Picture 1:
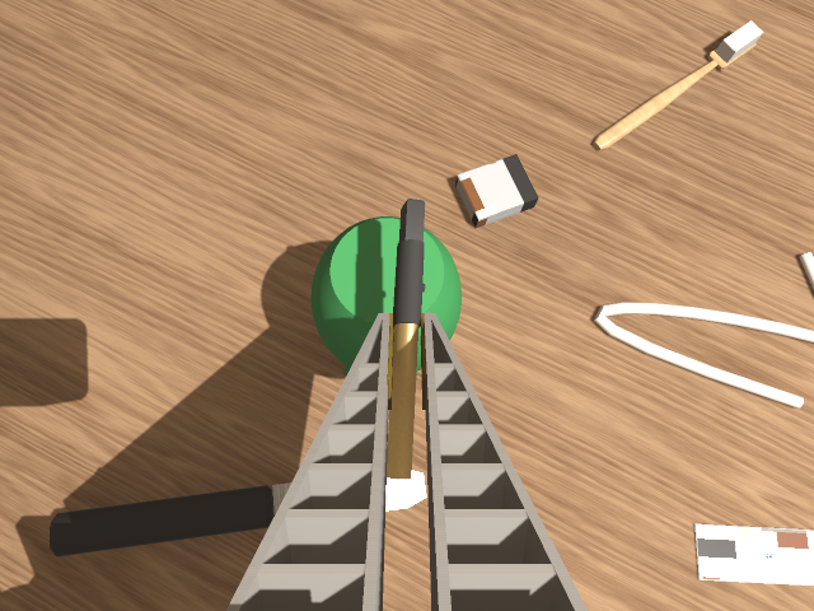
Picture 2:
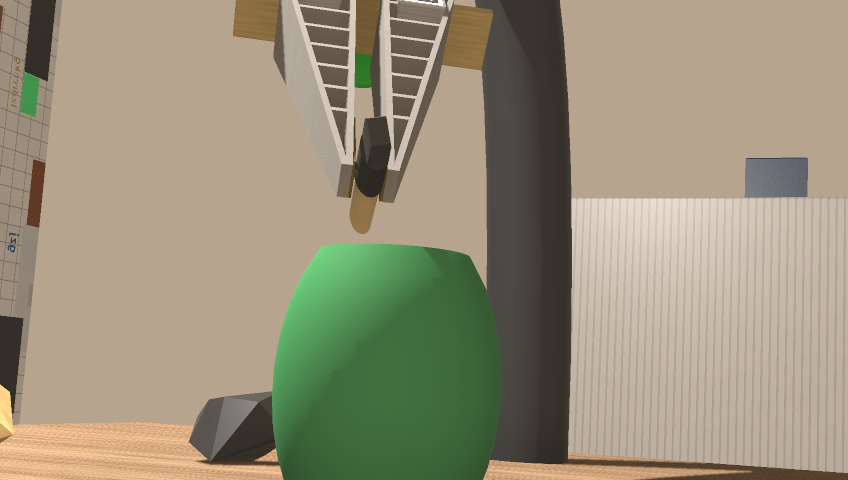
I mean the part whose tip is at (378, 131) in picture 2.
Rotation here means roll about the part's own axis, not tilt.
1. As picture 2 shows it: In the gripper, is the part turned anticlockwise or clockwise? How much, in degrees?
Anticlockwise, 14°
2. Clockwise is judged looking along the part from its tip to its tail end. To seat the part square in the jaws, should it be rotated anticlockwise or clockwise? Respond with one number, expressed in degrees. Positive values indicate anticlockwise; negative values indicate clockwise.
-14
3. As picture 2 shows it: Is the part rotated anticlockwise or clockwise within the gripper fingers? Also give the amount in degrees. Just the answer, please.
Anticlockwise, 14°
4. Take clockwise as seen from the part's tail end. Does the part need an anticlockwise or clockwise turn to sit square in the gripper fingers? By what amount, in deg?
Anticlockwise, 14°
